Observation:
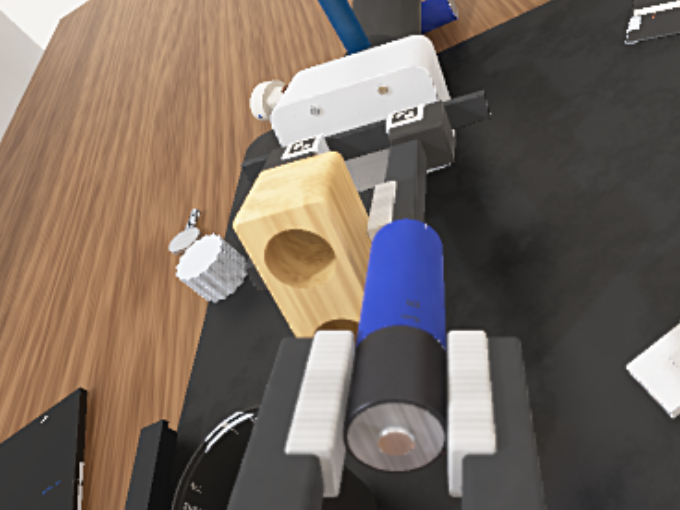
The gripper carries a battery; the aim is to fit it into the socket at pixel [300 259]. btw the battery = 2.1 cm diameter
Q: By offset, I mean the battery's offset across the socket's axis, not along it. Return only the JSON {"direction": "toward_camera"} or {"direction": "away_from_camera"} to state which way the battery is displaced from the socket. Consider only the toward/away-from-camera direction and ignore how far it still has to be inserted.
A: {"direction": "toward_camera"}
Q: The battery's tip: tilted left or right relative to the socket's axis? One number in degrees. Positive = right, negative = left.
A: -1
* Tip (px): (407, 249)
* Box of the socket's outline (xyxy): [263, 229, 336, 288]
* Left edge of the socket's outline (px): (264, 252)
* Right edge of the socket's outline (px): (335, 266)
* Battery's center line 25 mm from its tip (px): (404, 300)
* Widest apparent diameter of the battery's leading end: 72 px
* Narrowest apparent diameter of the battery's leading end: 60 px
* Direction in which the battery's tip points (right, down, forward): [-0.02, -0.50, 0.87]
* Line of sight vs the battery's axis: 32 degrees
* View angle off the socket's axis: 37 degrees
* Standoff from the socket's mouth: 2.0 mm
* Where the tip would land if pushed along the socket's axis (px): (407, 246)
